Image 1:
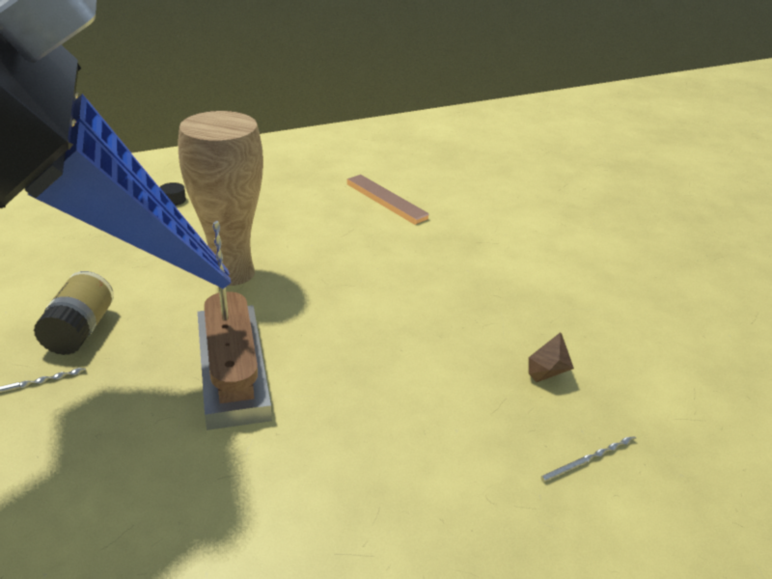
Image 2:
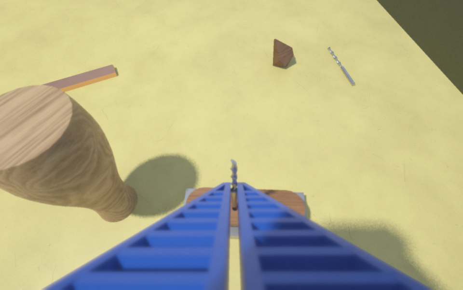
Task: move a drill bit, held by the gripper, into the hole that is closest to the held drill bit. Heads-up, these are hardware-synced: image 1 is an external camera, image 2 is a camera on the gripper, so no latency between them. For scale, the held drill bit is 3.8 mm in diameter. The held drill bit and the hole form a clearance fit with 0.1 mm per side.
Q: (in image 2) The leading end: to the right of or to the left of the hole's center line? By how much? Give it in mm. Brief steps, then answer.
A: Leading end at (234, 205), hole at (235, 207)
Gap along the axis ≈ 4.5 mm
Pushed straight in, it lands at (234, 207)
Its miss has a component of 1.0 px to the left
Scale that way ≈ 1.43 px/mm
Offset = 1.0 / 1.43 = 0.7 mm
Answer: 0.7 mm left
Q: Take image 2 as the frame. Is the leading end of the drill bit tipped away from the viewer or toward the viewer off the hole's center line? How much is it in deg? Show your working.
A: If it were straight, the drill bit would be seen about 18° from end-on
It's seen about 18° from end-on
Its back end leans 18 - 18 = 0°
Answer: 0 degrees
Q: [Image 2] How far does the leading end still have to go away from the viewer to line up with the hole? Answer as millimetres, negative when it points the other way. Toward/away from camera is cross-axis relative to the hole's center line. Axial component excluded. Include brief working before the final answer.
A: Image 2: leading end at (234, 205), hole at (235, 207)
Image 1: leading end at (225, 319), hole at (225, 326)
Let g be the gap along the axis, d the offset away from image 2's camera, and s the offset to the right in image 2
s ≈ -0.7 mm
In image 2 it looks 1.8 mm out along the axis: 0.29 g + 0.96 d + 0.01 s = 1.8
In image 1 it looks 4.0 mm out along the axis: 0.8 g + 0.03 d - 0.6 s = 4.0
Solving: g = 4.5 mm, d = 0.5 mm
Answer: -0.5
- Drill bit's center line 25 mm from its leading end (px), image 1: (221, 283)
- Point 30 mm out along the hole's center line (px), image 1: (220, 283)
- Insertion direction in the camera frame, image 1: [-0.04, 0.82, 0.57]
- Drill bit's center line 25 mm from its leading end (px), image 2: (233, 191)
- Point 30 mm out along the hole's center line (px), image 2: (235, 192)
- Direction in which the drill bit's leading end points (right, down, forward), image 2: [0.02, 0.52, 0.85]
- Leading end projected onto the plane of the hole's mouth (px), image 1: (226, 325)
